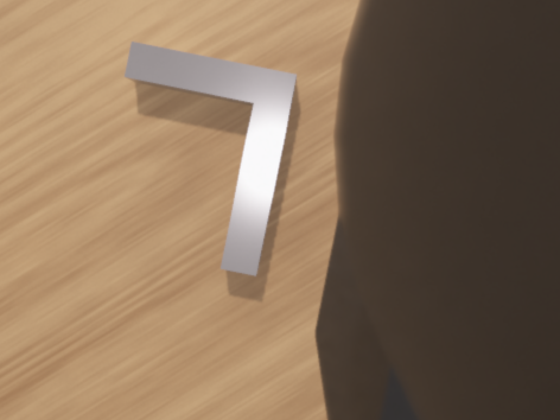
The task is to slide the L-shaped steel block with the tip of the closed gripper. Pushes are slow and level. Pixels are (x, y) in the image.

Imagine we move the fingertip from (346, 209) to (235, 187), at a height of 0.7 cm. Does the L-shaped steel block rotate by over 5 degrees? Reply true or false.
true
